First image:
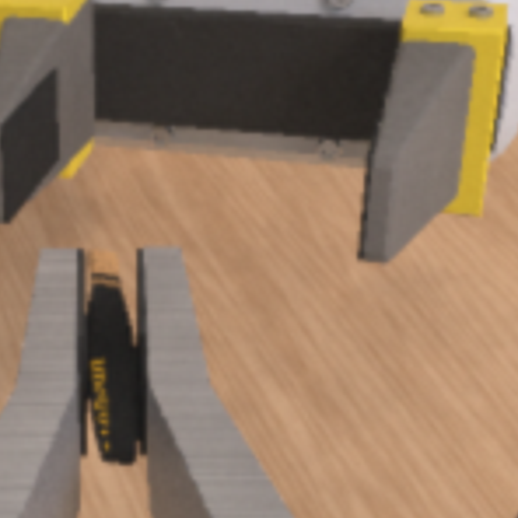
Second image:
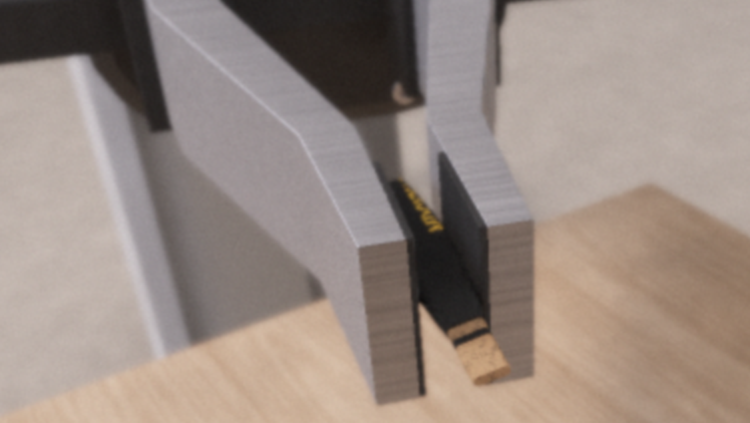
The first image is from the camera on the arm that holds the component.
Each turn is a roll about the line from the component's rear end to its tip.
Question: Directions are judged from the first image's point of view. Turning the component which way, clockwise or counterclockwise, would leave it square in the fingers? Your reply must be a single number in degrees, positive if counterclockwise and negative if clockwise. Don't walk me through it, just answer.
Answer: 13

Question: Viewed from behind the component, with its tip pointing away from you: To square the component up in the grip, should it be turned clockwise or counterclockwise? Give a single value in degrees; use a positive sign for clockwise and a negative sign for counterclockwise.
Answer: -13
